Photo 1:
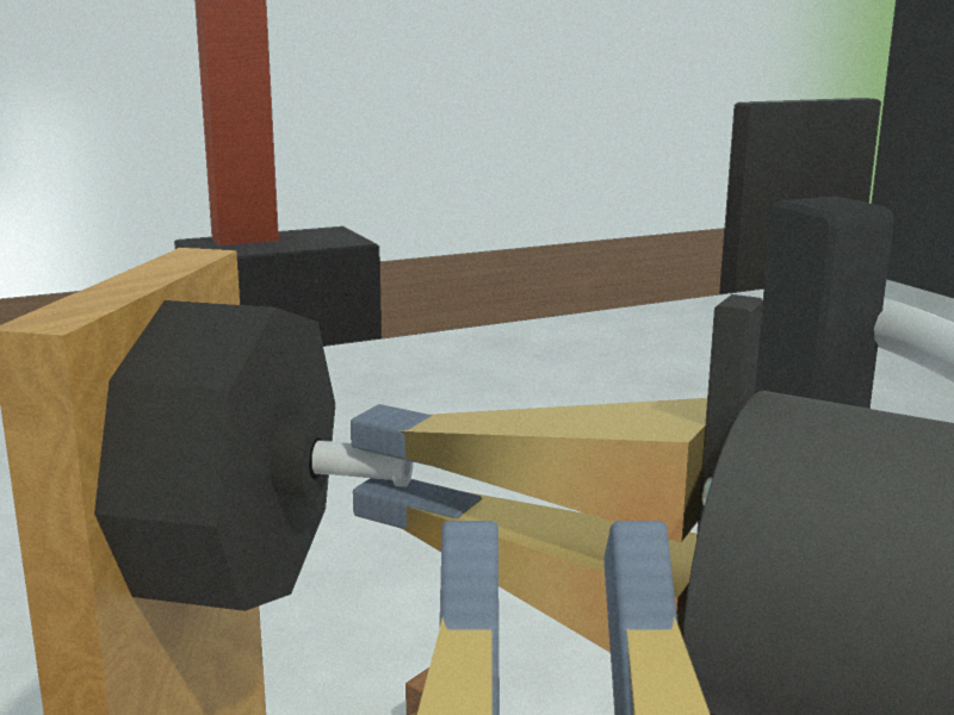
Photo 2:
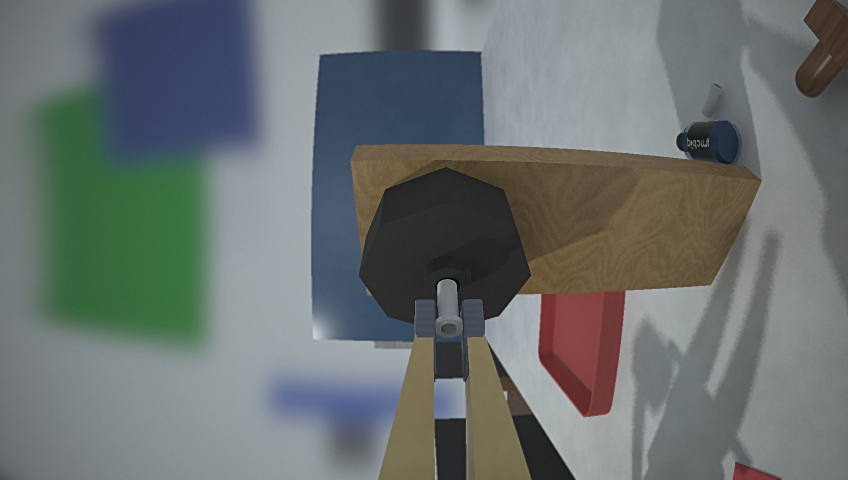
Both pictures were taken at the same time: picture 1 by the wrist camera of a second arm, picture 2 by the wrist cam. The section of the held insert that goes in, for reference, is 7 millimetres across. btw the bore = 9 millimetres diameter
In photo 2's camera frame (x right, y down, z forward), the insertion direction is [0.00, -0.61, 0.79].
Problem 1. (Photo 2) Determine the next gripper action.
It's lined up and straight, so slide it straight in.
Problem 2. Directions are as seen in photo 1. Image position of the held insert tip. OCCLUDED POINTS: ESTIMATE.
(317, 457)
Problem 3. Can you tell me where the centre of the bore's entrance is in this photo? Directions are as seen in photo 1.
(316, 458)
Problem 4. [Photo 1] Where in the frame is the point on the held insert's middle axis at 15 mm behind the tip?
(386, 462)
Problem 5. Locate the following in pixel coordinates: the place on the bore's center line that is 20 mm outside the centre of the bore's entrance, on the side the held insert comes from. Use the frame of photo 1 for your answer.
(407, 467)
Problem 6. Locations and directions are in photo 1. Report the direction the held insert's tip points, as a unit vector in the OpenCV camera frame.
[-0.98, -0.06, 0.19]
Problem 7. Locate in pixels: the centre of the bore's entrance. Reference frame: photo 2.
(447, 286)
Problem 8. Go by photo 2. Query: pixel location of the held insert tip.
(447, 286)
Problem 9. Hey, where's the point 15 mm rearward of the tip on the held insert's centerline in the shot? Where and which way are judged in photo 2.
(448, 317)
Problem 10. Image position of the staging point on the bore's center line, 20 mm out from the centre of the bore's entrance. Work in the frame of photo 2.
(450, 329)
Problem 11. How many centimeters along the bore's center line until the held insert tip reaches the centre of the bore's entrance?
0.0 cm
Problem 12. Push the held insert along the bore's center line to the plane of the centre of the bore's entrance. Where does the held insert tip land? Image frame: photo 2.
(447, 285)
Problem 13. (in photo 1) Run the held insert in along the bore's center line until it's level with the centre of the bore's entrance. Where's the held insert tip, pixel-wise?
(317, 457)
